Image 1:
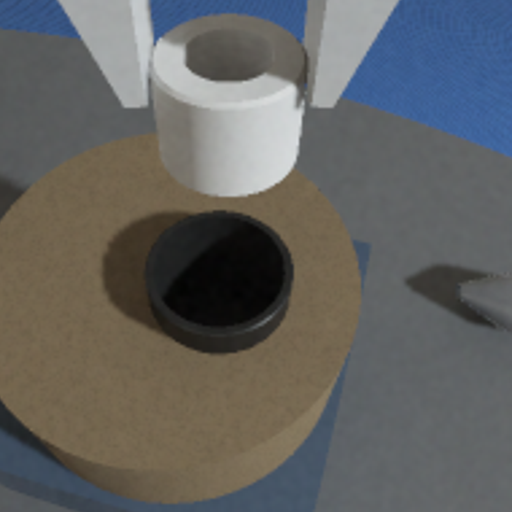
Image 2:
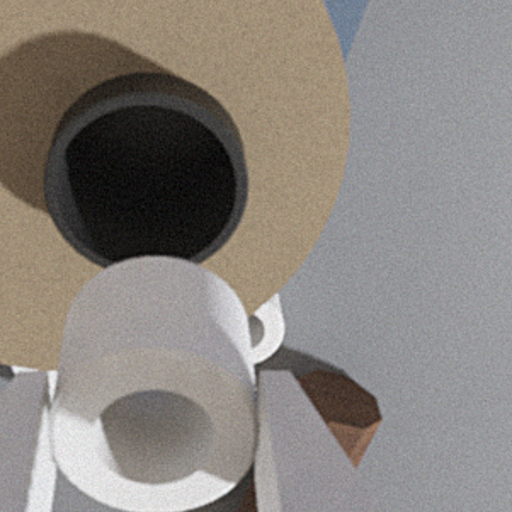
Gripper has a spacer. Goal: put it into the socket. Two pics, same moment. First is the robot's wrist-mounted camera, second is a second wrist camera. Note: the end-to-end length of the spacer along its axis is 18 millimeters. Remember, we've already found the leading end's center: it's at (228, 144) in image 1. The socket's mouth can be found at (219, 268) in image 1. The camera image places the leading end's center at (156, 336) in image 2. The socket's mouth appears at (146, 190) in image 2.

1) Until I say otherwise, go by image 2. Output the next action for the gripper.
It's lined up and straight, so push it straight in.
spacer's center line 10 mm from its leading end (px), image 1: (228, 95)
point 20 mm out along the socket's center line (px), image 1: (217, 207)
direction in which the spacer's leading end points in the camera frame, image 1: [0.00, 0.35, 0.94]
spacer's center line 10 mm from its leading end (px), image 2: (155, 390)
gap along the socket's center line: 36.5 mm
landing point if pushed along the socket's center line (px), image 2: (158, 194)
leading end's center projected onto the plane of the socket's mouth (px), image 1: (228, 271)
